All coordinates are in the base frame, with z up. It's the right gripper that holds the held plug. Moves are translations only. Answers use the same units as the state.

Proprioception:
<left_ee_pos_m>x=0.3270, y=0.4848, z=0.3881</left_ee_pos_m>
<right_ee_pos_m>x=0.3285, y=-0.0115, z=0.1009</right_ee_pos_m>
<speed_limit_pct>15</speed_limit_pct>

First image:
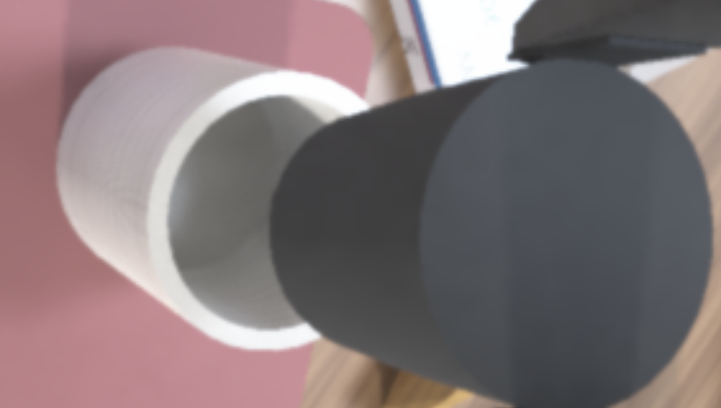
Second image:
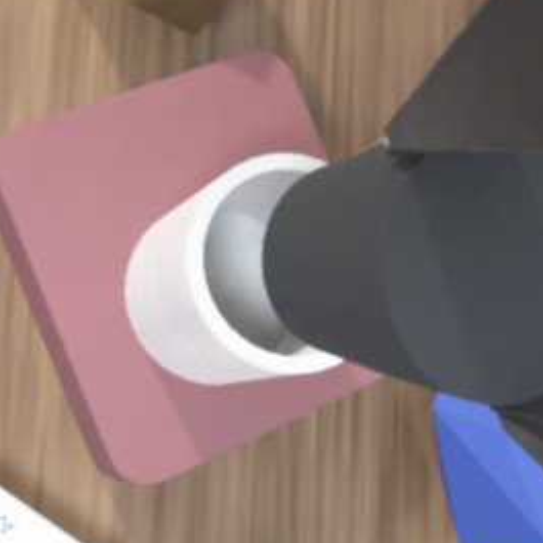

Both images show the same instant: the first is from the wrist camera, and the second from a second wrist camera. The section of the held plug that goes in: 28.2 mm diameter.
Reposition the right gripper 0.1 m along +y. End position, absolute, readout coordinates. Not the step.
x=0.3285, y=0.0885, z=0.1009
